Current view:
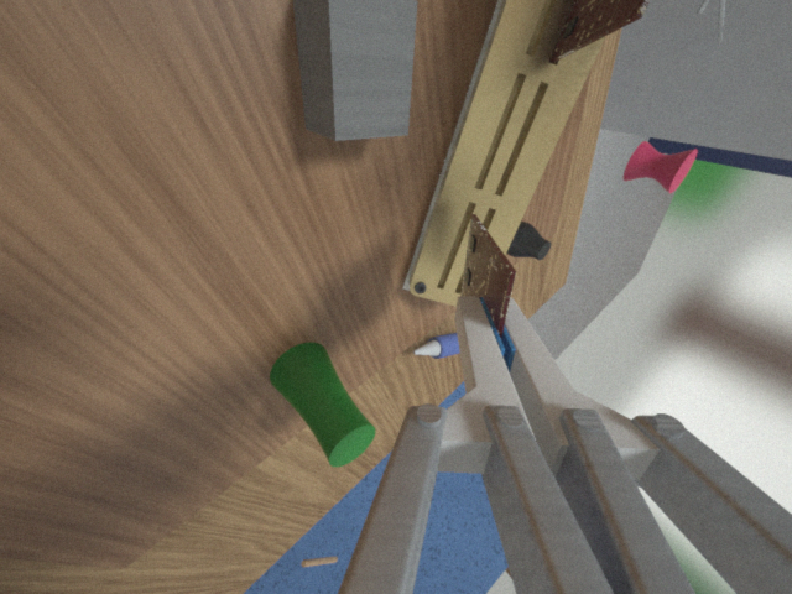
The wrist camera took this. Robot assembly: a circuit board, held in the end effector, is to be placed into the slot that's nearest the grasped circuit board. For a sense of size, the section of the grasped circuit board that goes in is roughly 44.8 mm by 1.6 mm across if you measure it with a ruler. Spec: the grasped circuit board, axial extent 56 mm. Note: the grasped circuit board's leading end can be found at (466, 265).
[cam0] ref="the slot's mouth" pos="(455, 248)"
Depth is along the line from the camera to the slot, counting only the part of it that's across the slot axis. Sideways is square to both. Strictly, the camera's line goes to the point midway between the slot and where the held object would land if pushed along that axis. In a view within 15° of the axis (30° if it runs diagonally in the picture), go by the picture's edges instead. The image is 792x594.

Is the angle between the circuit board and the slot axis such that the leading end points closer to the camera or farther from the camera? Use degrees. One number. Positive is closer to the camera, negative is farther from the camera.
2

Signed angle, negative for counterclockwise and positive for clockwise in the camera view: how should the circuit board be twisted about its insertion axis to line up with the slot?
15°

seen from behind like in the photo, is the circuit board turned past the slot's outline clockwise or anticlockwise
anticlockwise

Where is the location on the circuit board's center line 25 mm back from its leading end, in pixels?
(477, 292)

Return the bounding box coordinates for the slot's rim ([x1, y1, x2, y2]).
[436, 201, 476, 289]

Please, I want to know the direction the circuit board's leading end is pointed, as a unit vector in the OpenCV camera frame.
[0.03, -0.48, 0.87]

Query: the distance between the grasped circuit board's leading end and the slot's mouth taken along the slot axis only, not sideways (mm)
25 mm

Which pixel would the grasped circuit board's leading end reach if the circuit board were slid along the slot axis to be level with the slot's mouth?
(456, 248)
